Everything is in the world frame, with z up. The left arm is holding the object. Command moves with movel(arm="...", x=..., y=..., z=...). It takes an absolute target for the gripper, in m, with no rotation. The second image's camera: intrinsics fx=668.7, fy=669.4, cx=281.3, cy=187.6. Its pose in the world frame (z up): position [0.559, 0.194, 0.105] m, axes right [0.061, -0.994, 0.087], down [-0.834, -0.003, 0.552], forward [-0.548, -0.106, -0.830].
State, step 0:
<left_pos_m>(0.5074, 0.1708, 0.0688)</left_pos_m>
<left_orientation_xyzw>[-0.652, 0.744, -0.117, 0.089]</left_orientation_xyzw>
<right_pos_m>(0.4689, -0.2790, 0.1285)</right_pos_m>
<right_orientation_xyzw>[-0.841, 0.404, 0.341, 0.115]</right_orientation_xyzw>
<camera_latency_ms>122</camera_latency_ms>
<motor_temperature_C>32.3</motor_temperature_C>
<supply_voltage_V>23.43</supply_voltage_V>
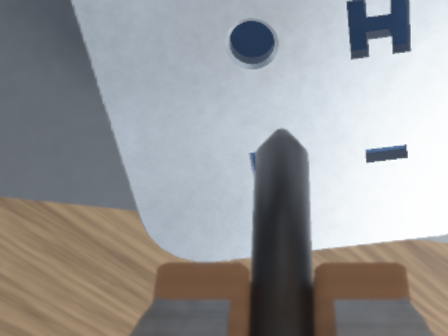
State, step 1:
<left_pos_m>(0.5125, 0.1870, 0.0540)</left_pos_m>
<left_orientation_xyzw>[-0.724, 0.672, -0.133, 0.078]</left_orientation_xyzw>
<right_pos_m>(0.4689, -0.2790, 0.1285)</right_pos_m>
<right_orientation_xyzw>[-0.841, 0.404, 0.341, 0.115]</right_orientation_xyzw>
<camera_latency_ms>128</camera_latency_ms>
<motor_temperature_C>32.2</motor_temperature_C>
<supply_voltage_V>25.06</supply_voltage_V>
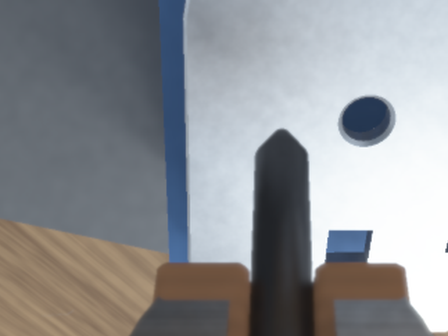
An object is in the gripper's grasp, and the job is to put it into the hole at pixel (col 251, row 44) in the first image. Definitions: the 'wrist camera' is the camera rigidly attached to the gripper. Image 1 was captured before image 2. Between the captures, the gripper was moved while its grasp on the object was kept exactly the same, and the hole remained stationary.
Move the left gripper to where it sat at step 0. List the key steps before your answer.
Now at (0.5125, 0.1870, 0.0540)
Move by (-0.0051, -0.0162, 0.0148)
x: 0.5125 - 0.0051 = 0.5074
y: 0.1870 - 0.0162 = 0.1708
z: 0.0540 + 0.0148 = 0.0688
So: movel(arm="left", x=0.5074, y=0.1708, z=0.0688)
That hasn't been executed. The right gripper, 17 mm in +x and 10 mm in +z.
movel(arm="right", x=0.4859, y=-0.2790, z=0.1385)
